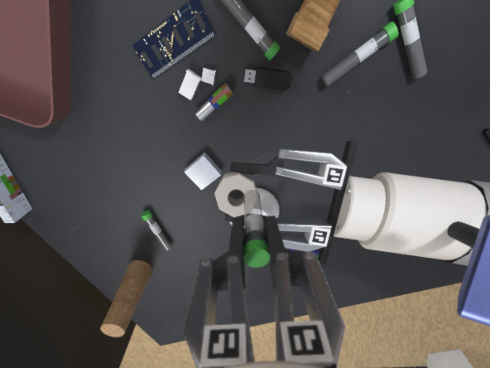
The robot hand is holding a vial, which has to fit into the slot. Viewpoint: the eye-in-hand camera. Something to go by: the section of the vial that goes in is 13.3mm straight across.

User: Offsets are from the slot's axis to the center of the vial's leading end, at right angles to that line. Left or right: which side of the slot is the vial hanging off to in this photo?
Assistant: right
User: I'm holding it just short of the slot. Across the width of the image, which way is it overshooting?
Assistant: To the right.
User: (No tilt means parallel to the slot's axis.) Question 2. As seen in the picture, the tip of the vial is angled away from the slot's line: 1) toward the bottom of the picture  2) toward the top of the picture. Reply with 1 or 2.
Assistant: 2
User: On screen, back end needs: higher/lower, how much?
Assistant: Higher, 19°
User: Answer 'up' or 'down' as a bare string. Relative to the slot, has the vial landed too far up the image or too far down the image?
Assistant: up
